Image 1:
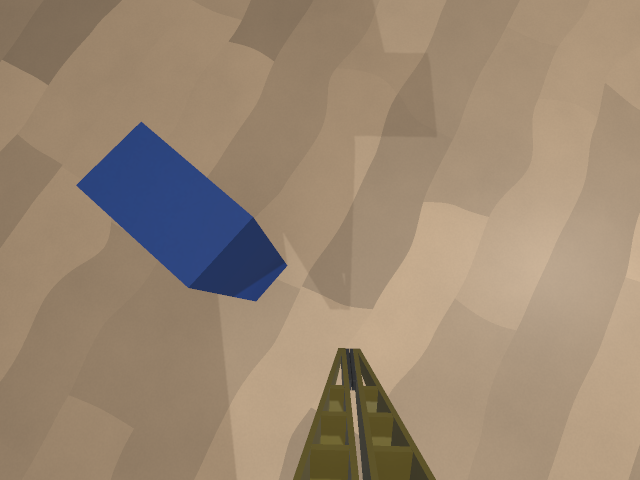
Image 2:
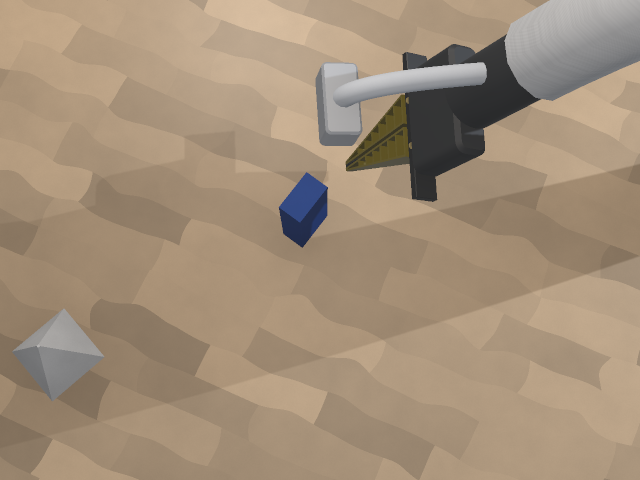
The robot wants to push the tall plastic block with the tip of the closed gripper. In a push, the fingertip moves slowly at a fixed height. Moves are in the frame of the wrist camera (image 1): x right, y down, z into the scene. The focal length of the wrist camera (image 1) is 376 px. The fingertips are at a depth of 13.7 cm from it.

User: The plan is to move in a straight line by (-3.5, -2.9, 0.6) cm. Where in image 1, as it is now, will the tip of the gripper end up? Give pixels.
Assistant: (255, 271)

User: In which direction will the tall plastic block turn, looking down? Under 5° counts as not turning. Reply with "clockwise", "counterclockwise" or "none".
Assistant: none

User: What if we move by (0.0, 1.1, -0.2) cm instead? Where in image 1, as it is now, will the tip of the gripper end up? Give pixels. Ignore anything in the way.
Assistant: (349, 384)
